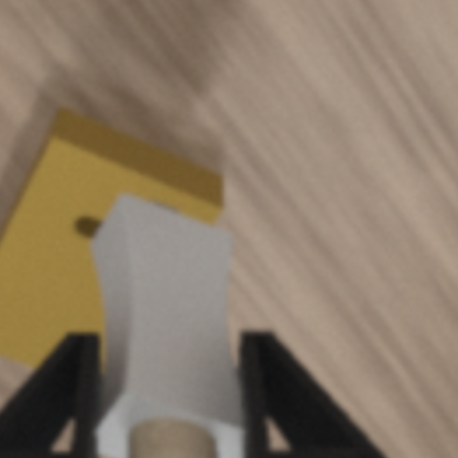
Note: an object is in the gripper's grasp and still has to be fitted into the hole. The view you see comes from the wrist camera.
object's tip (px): (160, 212)
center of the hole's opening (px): (94, 230)
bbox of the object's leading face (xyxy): [140, 200, 181, 225]
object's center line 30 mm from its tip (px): (170, 399)
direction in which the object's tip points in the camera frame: [-0.03, -0.66, 0.75]
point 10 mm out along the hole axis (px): (86, 278)
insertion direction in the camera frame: [0.06, -0.61, 0.79]
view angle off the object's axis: 39 deg
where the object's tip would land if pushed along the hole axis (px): (163, 180)
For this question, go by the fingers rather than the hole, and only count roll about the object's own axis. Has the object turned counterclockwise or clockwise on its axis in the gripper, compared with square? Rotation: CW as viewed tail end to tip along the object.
clockwise
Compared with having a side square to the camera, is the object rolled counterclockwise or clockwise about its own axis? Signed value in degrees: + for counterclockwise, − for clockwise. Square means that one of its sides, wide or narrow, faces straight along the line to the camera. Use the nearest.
-30
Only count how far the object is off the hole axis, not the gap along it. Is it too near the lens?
Yes
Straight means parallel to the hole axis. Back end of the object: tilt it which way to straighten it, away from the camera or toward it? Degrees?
Toward the camera, 3°
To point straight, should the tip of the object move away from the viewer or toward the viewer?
away
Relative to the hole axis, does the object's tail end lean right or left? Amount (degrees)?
right, 5 deg
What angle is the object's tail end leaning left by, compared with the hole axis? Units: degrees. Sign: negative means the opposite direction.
-5
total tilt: 6 deg
